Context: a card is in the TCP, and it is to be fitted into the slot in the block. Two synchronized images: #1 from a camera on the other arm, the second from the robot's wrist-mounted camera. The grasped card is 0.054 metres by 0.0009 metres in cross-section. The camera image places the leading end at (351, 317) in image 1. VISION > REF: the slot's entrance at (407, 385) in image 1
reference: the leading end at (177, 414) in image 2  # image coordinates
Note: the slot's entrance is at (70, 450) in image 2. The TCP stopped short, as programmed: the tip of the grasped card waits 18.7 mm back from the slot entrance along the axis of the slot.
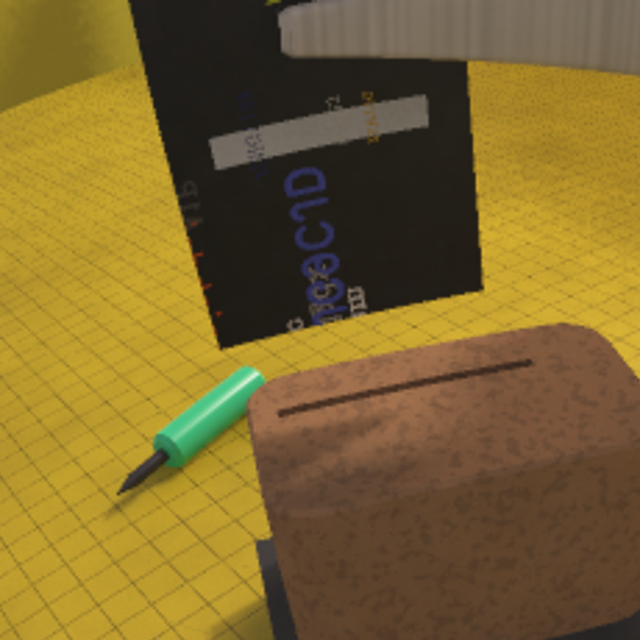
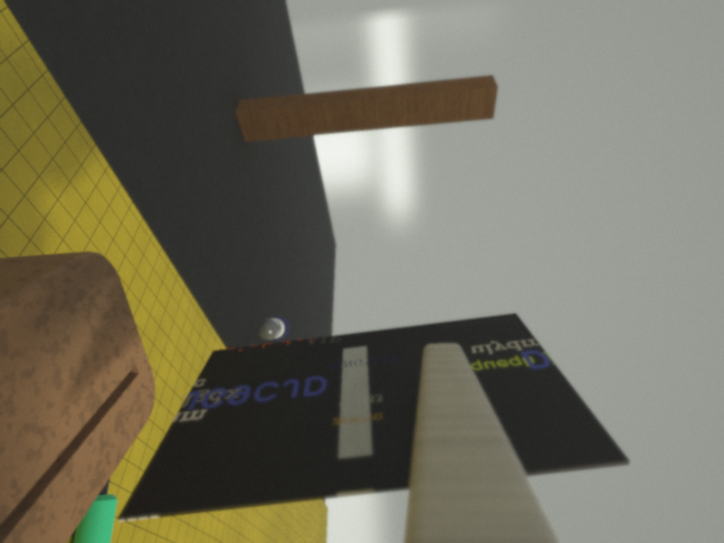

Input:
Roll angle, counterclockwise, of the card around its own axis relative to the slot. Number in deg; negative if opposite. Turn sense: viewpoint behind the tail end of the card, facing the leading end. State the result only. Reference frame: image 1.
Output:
-3
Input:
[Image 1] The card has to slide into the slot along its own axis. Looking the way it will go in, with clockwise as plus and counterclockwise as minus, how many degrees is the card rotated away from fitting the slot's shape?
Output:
+3°
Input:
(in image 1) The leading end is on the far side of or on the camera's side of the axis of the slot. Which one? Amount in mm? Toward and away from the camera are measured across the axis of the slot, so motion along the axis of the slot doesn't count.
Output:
camera's side, 1.1 mm
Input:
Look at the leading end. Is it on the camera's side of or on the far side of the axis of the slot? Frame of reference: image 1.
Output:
camera's side
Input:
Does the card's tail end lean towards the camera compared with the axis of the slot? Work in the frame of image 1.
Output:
yes
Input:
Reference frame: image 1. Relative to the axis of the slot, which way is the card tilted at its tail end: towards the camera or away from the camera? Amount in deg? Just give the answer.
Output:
towards, 3°
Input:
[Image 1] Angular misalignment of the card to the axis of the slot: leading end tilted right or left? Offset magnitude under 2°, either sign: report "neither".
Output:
right
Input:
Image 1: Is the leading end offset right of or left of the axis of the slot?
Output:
left
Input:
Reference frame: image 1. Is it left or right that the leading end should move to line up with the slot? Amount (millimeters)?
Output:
right, 9.9 mm
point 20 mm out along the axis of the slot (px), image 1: (400, 303)
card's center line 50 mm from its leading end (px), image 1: (311, 82)
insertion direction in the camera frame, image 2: [-1.00, 0.07, 0.07]
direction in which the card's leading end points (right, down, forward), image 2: [-0.99, 0.13, 0.03]
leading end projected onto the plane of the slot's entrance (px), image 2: (98, 418)
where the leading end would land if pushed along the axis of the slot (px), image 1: (361, 394)
